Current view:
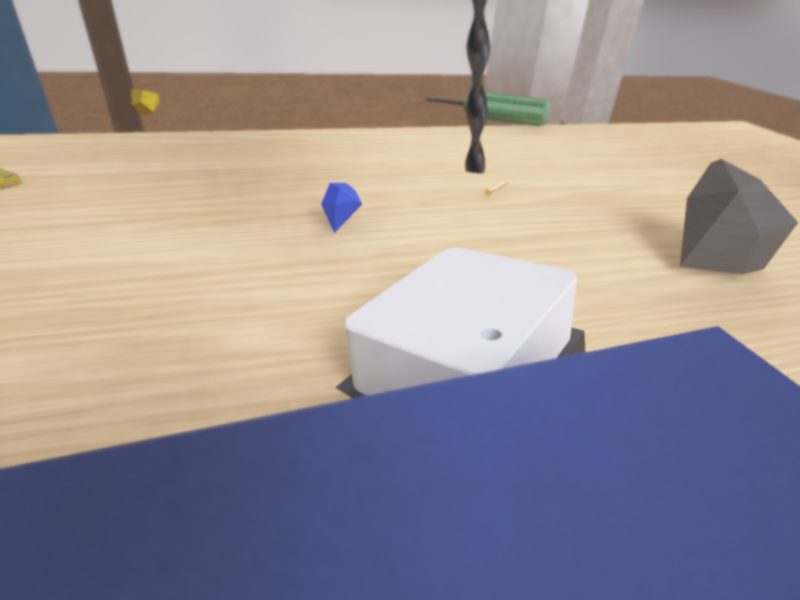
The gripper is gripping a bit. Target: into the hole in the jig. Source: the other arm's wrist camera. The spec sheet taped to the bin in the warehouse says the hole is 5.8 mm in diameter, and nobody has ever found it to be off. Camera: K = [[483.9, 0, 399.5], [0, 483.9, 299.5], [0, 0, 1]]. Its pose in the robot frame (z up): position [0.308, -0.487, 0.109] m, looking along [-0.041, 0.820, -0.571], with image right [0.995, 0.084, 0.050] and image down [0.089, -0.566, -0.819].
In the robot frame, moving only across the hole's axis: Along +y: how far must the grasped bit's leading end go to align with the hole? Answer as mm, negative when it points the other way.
-9
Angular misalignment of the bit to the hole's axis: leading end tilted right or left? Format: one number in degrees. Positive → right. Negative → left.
-2
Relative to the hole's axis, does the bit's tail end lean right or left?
Right
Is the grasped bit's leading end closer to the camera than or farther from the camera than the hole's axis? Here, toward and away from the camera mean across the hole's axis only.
Farther
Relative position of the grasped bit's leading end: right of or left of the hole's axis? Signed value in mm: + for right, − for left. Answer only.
-4
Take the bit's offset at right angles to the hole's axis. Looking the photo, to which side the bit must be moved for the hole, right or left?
Right
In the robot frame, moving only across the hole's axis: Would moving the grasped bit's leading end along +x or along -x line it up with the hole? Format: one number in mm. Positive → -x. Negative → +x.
-4
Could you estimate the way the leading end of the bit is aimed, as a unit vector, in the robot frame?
[0.11, 0.01, -0.99]
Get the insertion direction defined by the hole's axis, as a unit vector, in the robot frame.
[0.13, -0.08, -0.99]
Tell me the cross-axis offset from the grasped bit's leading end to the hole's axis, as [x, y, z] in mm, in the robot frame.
[3.6, -9.4, 1.3]
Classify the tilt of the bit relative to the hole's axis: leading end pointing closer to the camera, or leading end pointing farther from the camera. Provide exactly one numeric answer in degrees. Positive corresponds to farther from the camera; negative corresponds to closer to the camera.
5
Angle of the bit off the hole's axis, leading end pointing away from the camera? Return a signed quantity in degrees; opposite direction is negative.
5
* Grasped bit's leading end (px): (474, 171)
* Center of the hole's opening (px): (490, 333)
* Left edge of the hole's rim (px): (479, 333)
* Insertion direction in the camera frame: [0.08, 0.87, 0.49]
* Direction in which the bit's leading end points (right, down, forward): [0.06, 0.82, 0.57]
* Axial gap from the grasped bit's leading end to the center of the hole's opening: 41 mm
